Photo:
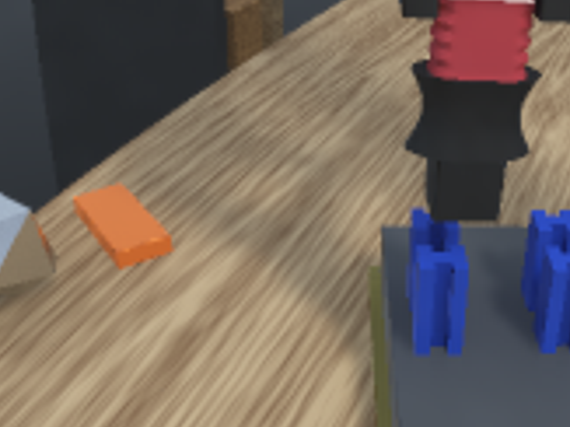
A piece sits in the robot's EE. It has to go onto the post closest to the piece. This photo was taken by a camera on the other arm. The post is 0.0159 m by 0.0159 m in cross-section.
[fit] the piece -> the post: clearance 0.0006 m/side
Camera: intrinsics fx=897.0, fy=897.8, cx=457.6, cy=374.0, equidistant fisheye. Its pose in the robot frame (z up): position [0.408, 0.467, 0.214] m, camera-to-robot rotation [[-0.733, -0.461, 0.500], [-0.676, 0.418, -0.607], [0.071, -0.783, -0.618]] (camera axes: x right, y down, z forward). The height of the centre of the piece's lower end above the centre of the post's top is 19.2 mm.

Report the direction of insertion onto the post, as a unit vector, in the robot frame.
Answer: [0.00, 0.00, -1.00]
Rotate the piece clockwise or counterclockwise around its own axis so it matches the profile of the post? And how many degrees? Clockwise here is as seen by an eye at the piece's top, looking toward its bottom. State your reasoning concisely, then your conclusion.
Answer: Across its bottom, its midline runs from (427, 205) to (493, 206)
Matched to the post, that would run from (427, 204) to (493, 206)
So it's rolled about 2° counterclockwise
Final answer: 2 degrees clockwise
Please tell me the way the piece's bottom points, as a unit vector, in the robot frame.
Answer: [0.04, 0.00, -1.00]
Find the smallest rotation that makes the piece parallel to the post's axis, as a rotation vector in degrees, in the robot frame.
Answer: [0, 3, 0]
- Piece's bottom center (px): (460, 205)
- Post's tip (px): (442, 257)
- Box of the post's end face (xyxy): [416, 244, 468, 270]
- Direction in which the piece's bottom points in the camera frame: [-0.10, 0.76, 0.64]
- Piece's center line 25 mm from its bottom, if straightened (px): (466, 133)
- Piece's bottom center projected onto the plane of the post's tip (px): (456, 257)
